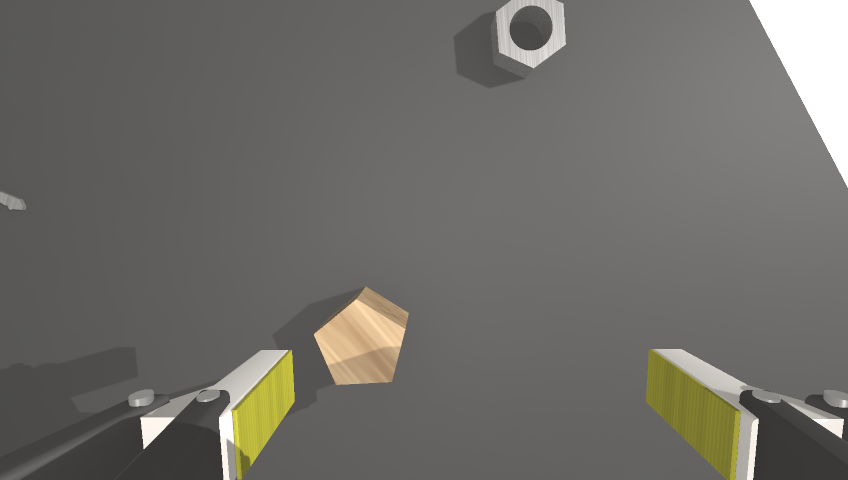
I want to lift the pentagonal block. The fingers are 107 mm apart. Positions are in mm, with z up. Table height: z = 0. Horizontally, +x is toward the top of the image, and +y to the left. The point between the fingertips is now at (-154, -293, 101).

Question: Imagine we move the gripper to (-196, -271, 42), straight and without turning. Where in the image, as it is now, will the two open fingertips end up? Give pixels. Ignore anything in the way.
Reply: (296, 401) and (523, 401)

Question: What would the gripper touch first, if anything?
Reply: Nothing
